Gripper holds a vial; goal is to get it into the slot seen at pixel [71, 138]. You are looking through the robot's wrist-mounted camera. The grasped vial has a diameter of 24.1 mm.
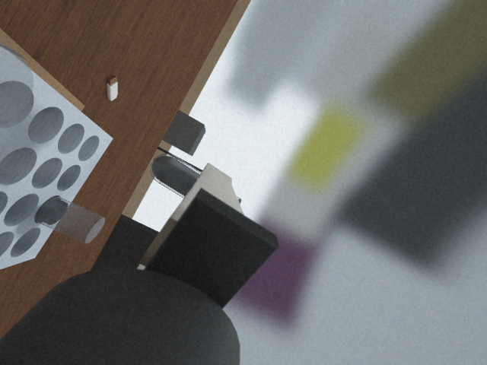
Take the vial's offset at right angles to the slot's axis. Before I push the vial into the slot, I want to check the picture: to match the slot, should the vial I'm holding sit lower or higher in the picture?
lower
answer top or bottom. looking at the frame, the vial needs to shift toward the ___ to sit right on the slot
bottom
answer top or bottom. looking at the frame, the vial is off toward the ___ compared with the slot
top
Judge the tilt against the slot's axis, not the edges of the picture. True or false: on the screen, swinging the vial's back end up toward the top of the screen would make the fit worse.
False
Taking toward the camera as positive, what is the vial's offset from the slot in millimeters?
8.7 mm
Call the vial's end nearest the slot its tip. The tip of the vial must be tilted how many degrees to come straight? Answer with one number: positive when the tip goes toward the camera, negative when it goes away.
-4°
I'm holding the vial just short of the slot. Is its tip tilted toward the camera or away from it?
Toward the camera.
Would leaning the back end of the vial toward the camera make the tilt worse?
No
